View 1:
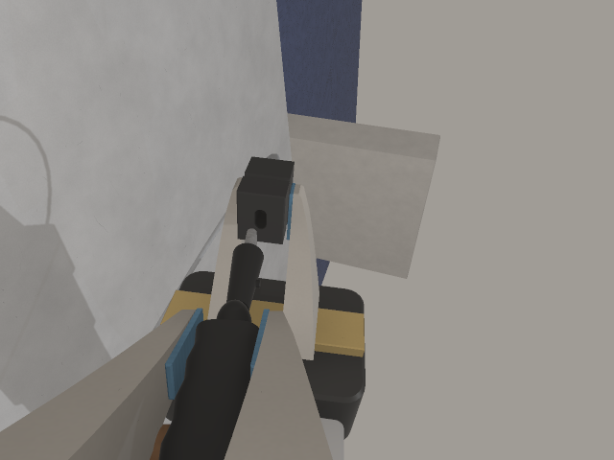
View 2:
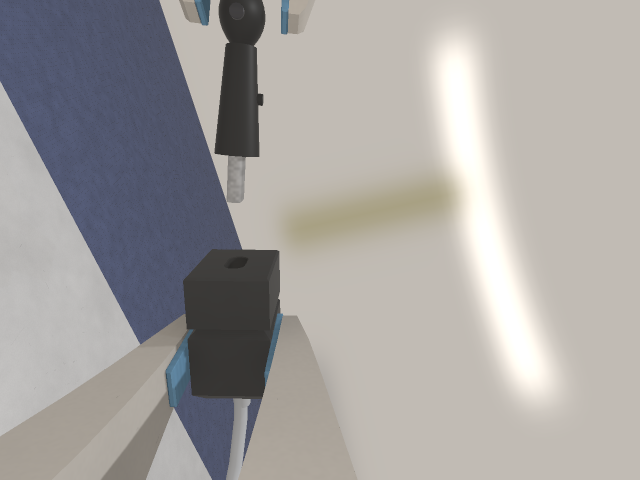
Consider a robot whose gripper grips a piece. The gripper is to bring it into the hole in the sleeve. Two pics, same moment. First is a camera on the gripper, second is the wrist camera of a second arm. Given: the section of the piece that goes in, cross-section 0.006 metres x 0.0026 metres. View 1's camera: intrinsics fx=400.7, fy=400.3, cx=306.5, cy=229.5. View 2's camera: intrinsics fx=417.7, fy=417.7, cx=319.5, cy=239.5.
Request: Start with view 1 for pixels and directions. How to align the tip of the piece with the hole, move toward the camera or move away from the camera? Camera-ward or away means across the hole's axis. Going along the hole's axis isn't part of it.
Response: Away

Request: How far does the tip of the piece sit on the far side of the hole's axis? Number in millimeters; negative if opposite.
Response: -2.1

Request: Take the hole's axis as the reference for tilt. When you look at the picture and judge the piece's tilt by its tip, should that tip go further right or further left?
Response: The tip should go further right.

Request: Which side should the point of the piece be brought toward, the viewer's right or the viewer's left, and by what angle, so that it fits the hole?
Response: The viewer's right, 4°

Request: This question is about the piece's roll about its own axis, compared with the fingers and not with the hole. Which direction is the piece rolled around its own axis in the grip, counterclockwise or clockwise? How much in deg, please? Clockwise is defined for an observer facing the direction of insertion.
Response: 2° clockwise

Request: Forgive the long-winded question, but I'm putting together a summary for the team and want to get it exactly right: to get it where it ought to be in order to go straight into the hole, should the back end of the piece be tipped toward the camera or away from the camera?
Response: Away

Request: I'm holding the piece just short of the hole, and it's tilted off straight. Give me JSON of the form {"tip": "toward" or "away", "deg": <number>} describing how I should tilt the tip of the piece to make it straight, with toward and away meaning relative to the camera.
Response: {"tip": "toward", "deg": 2}
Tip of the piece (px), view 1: (252, 236)
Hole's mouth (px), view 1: (260, 219)
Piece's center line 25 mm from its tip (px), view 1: (238, 305)
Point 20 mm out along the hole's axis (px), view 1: (246, 264)
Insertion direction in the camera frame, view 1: [0.09, -0.60, 0.80]
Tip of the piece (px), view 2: (235, 200)
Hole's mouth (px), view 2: (236, 262)
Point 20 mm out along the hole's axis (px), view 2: (231, 151)
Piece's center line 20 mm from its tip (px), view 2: (239, 84)
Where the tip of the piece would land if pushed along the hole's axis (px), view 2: (237, 258)
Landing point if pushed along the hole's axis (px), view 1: (259, 213)

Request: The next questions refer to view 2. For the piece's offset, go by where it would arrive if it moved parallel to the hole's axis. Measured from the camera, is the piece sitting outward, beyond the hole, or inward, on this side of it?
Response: Outward
